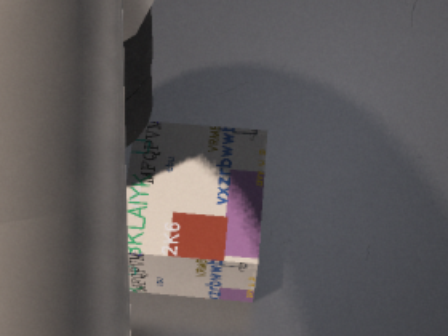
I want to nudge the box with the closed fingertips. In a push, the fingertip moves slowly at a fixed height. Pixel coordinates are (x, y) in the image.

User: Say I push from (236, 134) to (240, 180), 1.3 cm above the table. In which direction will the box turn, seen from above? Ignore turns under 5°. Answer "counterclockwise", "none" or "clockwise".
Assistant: clockwise
